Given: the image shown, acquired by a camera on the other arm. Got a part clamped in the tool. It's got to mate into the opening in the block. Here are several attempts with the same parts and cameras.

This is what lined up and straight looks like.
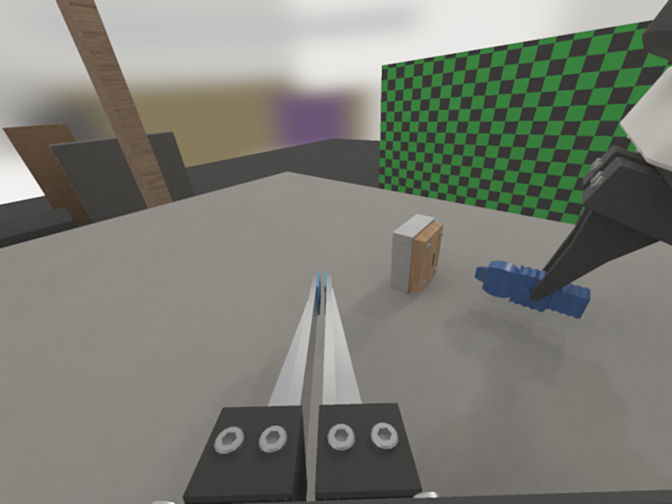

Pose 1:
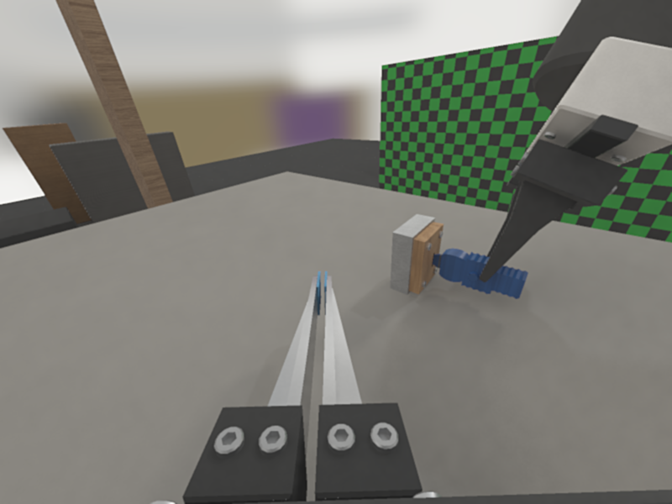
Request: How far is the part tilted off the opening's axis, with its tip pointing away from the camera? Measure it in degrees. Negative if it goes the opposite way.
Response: 0
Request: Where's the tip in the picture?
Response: [433, 259]
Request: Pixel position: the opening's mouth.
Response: [433, 259]
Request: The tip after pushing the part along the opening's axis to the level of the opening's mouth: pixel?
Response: [433, 259]
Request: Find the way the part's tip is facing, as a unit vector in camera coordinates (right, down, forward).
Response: [-0.77, -0.27, 0.57]

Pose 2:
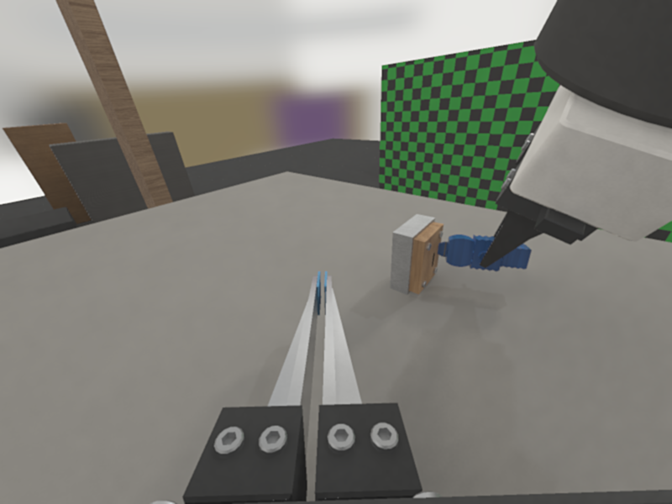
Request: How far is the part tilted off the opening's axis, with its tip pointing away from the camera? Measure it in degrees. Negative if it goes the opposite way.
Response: -20
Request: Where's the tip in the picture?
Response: [437, 248]
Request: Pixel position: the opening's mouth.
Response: [433, 259]
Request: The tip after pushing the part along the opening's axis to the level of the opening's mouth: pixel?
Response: [437, 248]
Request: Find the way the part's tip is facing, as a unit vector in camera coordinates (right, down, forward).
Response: [-0.96, -0.10, 0.28]

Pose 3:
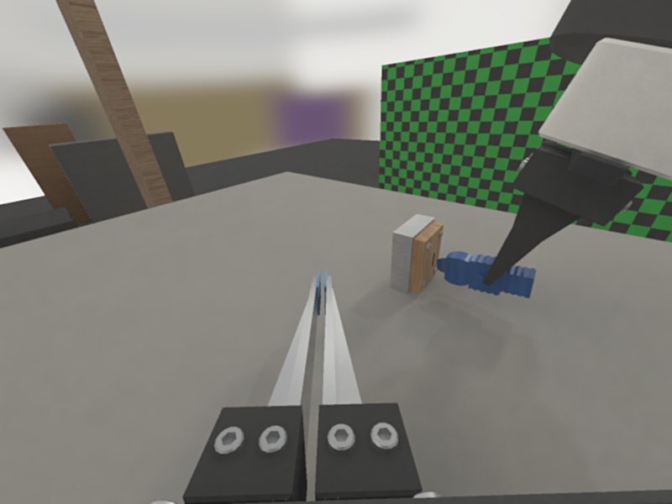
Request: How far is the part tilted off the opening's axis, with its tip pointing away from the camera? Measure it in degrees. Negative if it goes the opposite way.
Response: 2
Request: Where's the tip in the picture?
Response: [437, 264]
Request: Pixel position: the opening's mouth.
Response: [433, 259]
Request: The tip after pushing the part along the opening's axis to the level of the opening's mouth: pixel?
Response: [431, 262]
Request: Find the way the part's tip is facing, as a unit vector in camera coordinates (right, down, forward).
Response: [-0.77, -0.18, 0.61]

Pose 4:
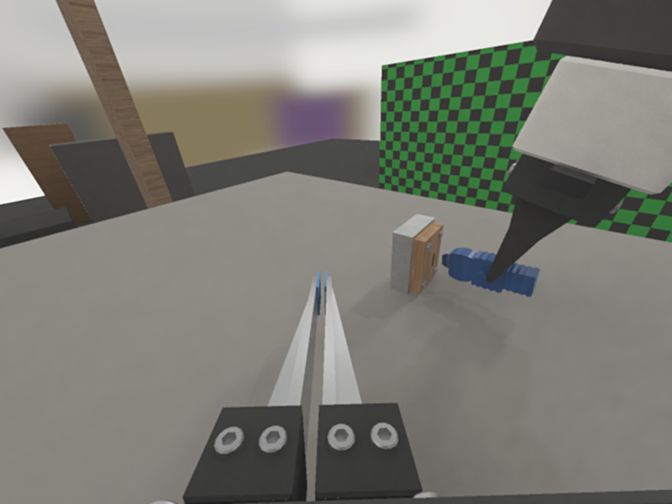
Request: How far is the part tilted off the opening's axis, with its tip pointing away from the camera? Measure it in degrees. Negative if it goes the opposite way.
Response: 6
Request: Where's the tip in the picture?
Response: [442, 259]
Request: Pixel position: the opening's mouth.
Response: [433, 259]
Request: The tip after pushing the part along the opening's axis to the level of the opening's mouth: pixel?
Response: [434, 257]
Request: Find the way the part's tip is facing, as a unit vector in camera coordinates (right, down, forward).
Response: [-0.72, -0.23, 0.65]

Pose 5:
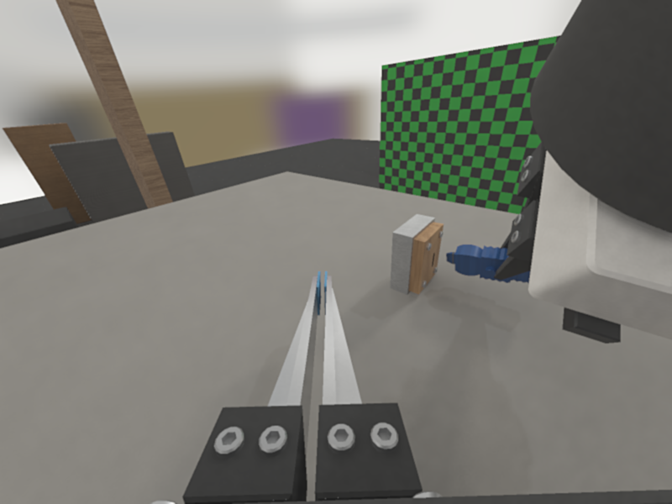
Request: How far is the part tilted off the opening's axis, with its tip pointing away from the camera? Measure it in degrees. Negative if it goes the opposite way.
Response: -3
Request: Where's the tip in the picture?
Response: [446, 257]
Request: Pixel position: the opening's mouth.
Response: [433, 259]
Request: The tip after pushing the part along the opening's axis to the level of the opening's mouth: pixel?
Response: [436, 254]
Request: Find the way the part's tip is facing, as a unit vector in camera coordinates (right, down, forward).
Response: [-0.83, -0.14, 0.54]

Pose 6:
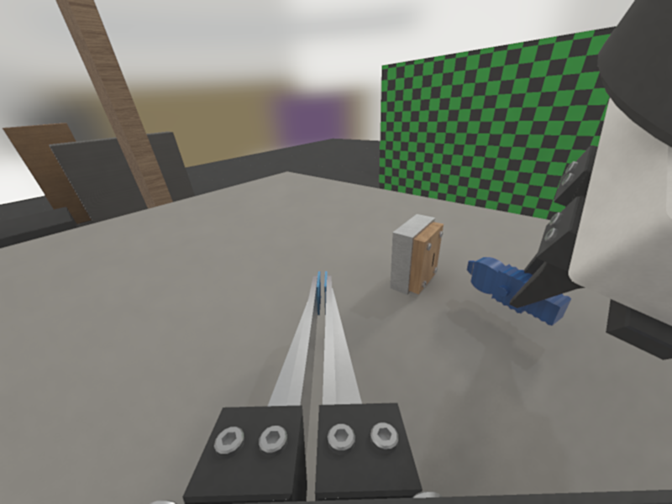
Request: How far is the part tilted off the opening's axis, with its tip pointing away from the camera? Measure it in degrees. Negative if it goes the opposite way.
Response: 18
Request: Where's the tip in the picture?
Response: [468, 265]
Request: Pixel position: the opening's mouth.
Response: [433, 259]
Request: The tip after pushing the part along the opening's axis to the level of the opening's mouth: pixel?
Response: [435, 256]
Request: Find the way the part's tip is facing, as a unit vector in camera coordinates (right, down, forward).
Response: [-0.50, -0.40, 0.77]

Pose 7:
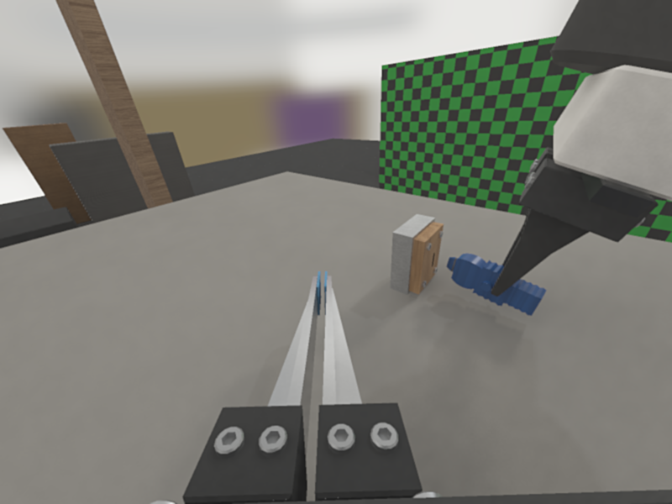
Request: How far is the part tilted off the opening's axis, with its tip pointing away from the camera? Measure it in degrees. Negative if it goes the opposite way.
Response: 3
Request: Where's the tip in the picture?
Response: [448, 262]
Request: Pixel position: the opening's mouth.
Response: [433, 259]
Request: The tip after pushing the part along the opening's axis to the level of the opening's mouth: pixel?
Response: [433, 257]
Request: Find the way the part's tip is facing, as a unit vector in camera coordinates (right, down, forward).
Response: [-0.70, -0.41, 0.59]
